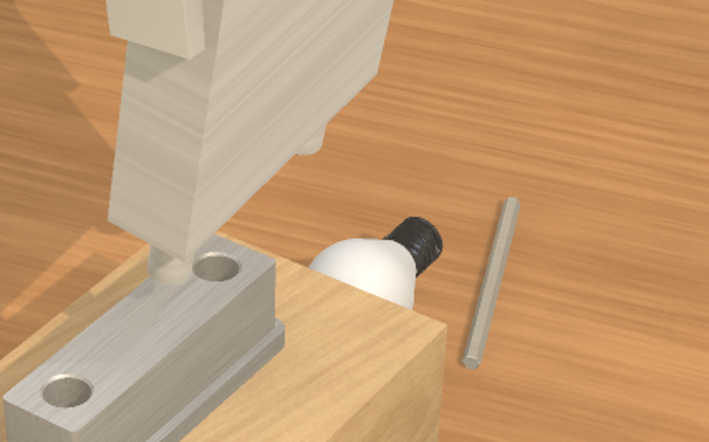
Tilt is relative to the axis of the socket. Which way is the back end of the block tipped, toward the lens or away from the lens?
Toward the lens

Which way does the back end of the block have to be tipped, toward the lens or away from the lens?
Away from the lens

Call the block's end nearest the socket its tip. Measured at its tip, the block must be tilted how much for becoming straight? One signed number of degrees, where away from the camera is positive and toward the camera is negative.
-9°

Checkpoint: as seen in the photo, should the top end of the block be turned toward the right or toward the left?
left

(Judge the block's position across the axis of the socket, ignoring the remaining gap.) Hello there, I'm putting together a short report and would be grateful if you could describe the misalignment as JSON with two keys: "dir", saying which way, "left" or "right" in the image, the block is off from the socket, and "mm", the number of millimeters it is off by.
{"dir": "right", "mm": 17.8}

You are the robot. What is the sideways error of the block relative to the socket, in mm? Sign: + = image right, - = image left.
+17.8 mm

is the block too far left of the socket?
no

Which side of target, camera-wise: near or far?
Far.

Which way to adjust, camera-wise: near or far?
Near.

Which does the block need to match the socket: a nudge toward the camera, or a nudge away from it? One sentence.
It needs a nudge toward the camera.

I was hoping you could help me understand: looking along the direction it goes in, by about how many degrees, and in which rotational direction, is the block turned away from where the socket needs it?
3° counterclockwise

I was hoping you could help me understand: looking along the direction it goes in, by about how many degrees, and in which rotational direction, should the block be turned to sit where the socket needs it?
3° clockwise
